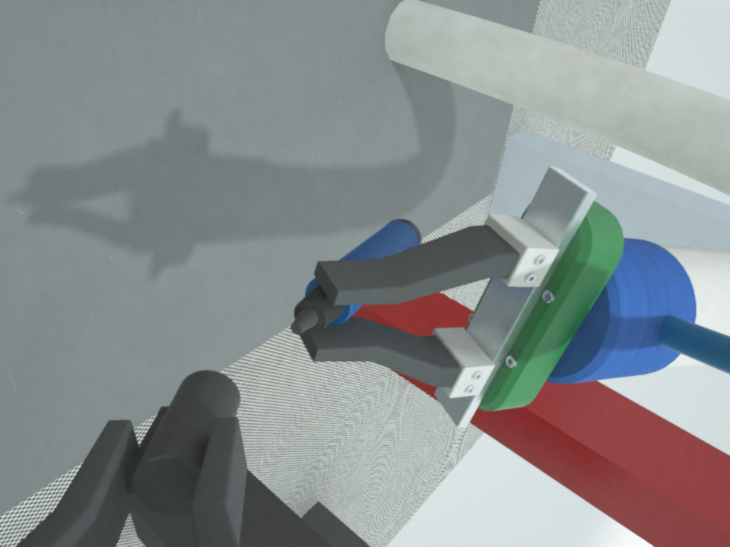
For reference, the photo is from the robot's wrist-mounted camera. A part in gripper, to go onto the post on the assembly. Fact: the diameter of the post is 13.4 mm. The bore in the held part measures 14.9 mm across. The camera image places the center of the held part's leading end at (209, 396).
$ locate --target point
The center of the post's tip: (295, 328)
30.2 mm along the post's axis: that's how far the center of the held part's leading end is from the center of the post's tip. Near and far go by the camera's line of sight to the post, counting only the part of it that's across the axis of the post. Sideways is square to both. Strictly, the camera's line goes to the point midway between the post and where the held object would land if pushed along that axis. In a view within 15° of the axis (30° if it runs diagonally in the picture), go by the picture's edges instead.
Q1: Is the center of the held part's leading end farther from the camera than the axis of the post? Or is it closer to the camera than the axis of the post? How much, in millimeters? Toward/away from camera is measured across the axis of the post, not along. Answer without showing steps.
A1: Farther, 15.9 mm

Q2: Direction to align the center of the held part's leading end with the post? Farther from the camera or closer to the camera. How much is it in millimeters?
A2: Closer, 15.9 mm

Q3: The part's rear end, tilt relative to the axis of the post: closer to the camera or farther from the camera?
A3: Closer

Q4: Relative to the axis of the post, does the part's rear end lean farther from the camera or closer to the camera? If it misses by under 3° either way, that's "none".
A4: Closer

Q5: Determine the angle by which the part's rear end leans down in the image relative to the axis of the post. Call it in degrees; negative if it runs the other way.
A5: 16.4

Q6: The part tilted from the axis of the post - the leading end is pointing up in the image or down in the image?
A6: Up

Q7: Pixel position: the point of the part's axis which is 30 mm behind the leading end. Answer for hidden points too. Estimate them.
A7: (180, 465)

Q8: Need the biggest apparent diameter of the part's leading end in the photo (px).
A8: 63 px

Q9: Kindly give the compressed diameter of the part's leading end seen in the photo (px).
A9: 51 px

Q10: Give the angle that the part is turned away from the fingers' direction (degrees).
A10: 9.2°

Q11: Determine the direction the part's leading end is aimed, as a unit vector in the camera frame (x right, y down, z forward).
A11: [-0.01, -0.37, 0.93]

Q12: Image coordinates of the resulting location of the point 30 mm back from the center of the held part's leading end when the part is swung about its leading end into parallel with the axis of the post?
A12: (134, 459)

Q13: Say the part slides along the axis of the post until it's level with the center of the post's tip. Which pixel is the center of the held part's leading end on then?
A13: (266, 349)
